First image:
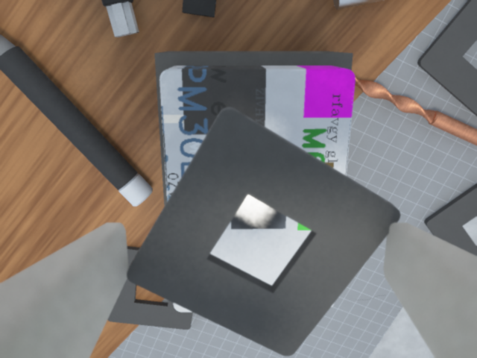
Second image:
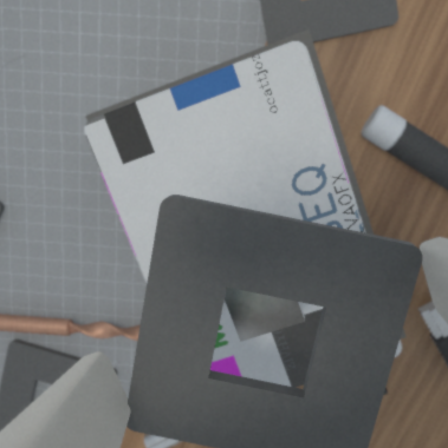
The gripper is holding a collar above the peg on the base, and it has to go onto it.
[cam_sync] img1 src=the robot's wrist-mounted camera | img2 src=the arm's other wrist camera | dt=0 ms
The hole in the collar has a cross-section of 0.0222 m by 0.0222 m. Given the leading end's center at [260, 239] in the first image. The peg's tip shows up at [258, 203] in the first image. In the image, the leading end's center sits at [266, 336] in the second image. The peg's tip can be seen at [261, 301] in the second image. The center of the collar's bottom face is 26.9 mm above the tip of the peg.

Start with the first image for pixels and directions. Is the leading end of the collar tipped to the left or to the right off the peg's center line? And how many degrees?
0°
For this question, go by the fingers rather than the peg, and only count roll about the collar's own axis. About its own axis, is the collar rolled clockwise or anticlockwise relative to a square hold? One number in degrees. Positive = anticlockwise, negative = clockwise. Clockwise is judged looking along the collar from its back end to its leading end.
-31
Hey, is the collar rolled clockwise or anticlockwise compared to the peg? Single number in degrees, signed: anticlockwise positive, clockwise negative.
-31
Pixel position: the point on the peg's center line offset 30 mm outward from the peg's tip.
[267, 244]
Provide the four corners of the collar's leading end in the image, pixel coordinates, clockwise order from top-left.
[225, 102], [398, 207], [288, 349], [126, 270]
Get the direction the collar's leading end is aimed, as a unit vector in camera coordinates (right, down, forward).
[-0.03, -0.32, 0.95]
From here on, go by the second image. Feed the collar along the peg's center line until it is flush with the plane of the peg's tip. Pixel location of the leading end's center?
[267, 299]
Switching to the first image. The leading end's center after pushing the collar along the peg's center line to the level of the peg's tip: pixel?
[253, 203]
